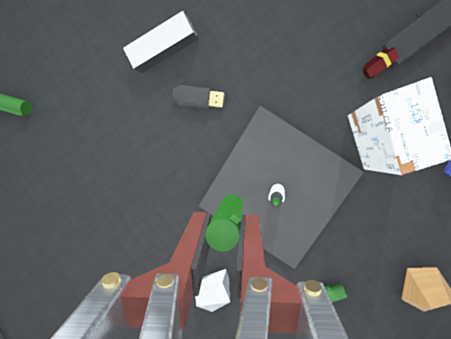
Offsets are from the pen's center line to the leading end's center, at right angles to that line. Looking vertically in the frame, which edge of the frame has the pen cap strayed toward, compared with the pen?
The top edge
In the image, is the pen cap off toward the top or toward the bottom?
Top
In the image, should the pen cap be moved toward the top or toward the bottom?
Bottom
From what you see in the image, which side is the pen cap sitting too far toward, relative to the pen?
The left
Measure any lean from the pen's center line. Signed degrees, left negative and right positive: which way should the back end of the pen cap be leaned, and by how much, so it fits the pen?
-7°
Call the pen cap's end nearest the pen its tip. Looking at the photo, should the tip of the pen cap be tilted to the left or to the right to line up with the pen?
To the right.
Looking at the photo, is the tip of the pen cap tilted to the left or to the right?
To the left.
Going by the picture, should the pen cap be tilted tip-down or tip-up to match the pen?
tip-down
